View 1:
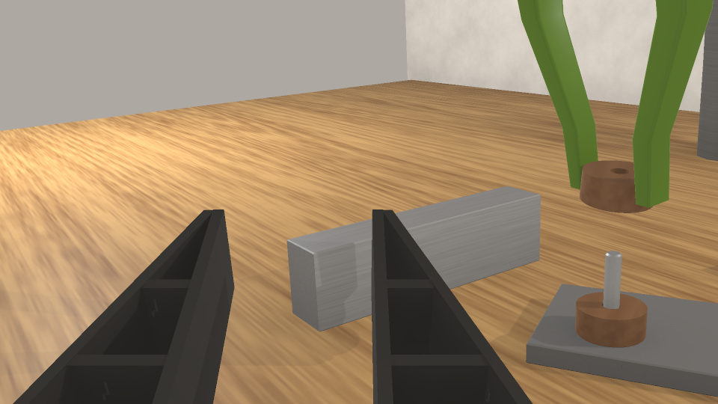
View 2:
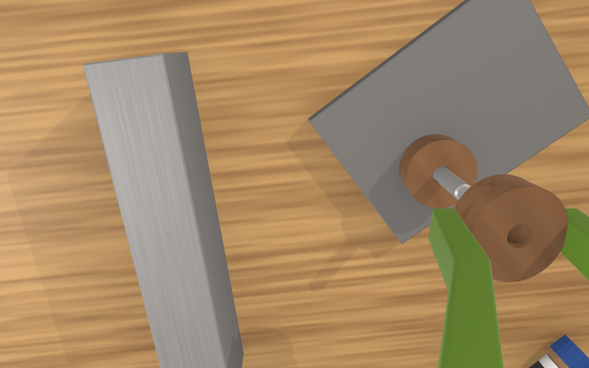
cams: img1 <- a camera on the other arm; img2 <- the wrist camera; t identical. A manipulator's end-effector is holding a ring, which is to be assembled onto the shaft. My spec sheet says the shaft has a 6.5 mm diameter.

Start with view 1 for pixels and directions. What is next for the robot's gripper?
Swing the ring's tail end 4° left and 4° away from the camera, pivoting on its leading end. Move the ring 0.8 mm away from the camera. Then push it straight on.
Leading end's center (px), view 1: (616, 200)
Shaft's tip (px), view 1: (613, 252)
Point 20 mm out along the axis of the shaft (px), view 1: (616, 206)
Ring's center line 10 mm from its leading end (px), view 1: (619, 176)
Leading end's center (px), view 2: (495, 219)
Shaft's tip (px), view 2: (464, 193)
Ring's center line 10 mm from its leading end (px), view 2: (514, 232)
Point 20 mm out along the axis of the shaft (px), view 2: (489, 214)
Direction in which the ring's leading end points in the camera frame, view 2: [-0.12, -0.30, 0.95]
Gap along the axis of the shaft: 22.9 mm
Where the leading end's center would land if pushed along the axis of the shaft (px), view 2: (466, 195)
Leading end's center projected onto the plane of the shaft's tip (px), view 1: (613, 253)
